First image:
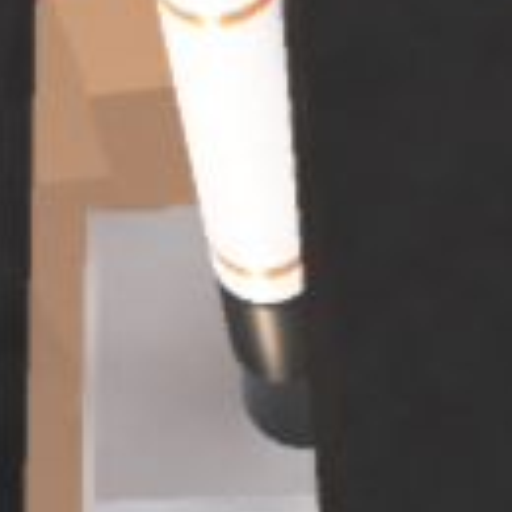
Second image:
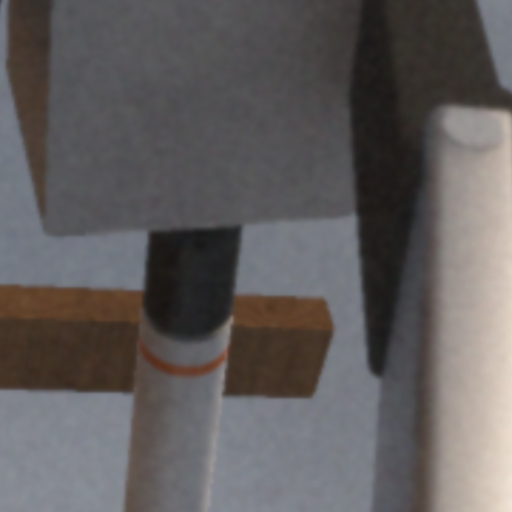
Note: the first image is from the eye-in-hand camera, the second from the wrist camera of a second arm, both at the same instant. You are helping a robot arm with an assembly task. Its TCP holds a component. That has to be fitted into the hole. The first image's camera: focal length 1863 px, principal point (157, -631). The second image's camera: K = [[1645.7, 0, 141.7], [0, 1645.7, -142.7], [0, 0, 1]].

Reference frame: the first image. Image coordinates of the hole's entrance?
(303, 384)
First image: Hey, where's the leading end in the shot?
(283, 334)
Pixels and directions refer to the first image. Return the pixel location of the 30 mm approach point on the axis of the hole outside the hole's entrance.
(307, 198)
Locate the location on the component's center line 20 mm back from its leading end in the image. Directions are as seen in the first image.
(261, 211)
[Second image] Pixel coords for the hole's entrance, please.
(216, 168)
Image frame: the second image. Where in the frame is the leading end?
(197, 210)
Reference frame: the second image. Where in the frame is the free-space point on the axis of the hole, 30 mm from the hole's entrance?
(198, 395)
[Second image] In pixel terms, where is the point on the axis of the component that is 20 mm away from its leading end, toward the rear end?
(182, 347)
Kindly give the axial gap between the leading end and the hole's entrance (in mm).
6.5
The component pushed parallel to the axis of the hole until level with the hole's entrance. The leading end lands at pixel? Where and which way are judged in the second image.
(201, 159)
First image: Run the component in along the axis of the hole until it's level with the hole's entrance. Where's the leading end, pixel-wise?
(282, 372)
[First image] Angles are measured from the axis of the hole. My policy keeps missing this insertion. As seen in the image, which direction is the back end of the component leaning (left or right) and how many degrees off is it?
Left, 6.2 degrees
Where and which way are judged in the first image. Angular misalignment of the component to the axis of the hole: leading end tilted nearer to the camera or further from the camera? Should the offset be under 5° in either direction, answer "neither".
neither
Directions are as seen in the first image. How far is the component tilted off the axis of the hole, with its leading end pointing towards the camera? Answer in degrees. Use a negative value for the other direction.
-0.8
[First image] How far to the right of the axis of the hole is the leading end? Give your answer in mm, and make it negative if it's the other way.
-2.0
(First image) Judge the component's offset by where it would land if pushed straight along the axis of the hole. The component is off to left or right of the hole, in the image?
Left
